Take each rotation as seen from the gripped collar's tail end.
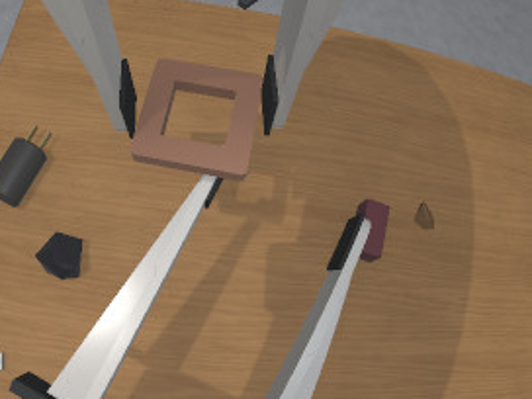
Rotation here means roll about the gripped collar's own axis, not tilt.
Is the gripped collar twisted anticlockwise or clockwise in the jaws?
Clockwise

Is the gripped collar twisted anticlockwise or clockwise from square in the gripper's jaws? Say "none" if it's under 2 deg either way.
Clockwise
